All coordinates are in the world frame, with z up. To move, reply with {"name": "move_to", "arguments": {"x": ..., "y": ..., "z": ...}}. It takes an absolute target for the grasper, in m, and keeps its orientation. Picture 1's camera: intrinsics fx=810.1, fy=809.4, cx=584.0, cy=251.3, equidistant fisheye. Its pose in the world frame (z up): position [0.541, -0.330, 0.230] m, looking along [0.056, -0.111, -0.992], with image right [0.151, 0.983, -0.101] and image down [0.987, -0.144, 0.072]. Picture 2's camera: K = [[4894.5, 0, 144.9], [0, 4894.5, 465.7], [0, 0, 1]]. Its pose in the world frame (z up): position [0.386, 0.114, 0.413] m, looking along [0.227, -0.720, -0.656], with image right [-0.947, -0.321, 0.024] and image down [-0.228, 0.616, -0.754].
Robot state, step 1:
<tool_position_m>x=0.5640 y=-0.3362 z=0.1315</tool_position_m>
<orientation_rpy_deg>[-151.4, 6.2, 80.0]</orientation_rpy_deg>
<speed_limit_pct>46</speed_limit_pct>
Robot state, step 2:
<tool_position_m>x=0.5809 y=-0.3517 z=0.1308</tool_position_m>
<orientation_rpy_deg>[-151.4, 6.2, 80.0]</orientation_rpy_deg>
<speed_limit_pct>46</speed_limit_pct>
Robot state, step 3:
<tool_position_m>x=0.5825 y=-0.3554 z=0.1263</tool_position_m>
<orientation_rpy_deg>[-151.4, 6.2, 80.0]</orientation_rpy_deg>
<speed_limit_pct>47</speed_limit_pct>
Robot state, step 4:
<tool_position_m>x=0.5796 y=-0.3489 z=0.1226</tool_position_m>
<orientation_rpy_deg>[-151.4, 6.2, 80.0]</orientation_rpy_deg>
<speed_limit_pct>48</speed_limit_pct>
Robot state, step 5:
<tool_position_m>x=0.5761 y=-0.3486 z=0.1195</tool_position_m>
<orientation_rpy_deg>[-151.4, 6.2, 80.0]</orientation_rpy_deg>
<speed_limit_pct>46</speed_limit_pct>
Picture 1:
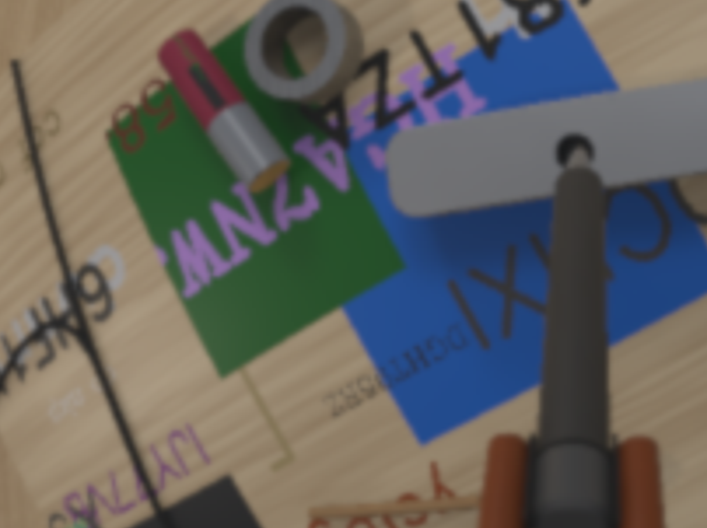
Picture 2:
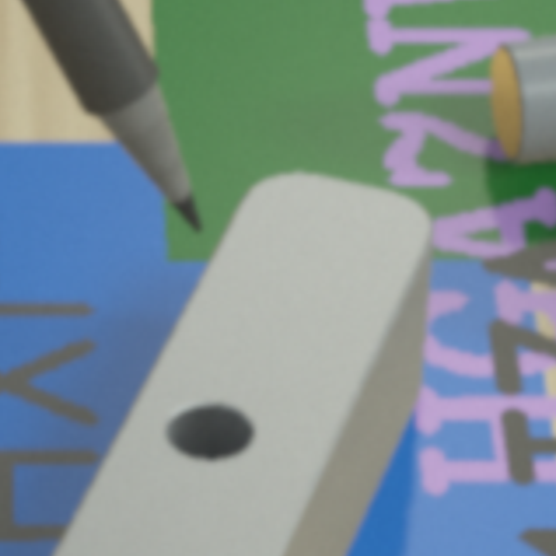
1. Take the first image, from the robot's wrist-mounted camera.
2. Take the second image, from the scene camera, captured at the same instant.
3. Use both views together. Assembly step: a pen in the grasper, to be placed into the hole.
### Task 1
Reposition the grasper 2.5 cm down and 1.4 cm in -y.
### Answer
{"name": "move_to", "arguments": {"x": 0.5761, "y": -0.3626, "z": 0.0945}}

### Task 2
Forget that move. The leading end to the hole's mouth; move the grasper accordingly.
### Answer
{"name": "move_to", "arguments": {"x": 0.5753, "y": -0.3542, "z": 0.0819}}

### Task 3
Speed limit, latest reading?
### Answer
46%
